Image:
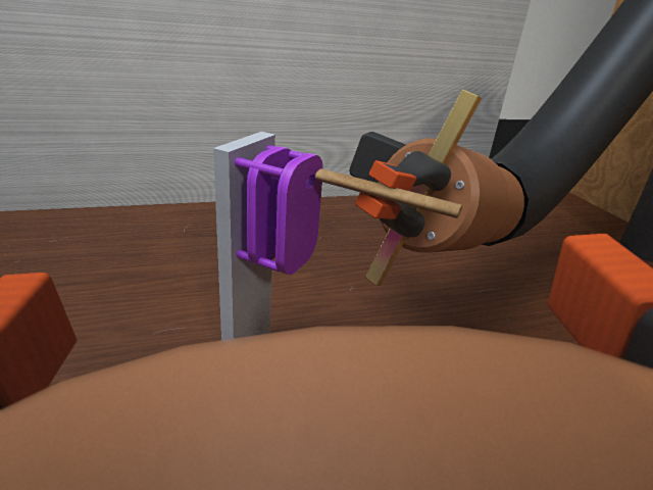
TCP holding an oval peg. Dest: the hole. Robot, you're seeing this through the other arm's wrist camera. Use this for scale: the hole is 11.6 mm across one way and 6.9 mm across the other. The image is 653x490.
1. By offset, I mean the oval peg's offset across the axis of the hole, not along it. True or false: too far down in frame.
False
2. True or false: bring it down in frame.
True
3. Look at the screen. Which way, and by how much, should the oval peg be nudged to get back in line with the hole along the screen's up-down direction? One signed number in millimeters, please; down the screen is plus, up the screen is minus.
+4.7 mm
